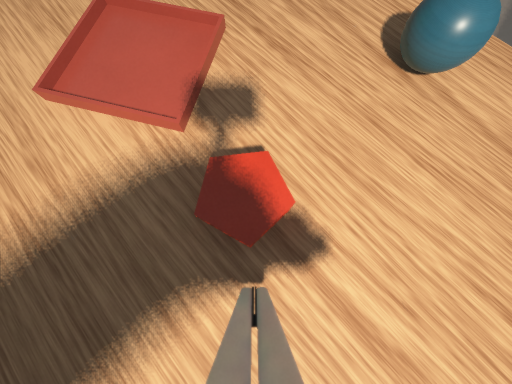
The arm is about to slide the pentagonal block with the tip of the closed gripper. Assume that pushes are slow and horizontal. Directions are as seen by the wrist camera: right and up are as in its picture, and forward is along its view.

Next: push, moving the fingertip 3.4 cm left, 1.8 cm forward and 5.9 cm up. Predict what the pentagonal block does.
It slides, and turns clockwise by about 20° (seen from above).

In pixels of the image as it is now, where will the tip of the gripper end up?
[210, 204]

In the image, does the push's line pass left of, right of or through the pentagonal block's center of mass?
Left of it

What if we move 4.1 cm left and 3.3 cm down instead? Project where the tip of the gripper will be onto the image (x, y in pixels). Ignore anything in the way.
[195, 340]
